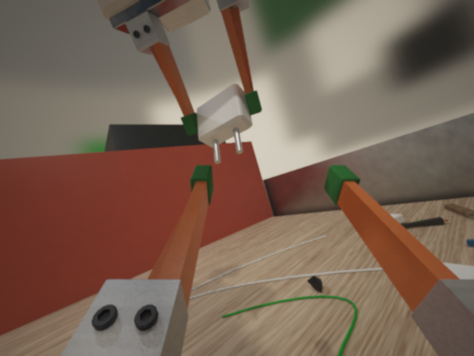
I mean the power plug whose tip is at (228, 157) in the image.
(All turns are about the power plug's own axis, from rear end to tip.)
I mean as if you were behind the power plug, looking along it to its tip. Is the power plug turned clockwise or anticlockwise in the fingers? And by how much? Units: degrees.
14.9° clockwise
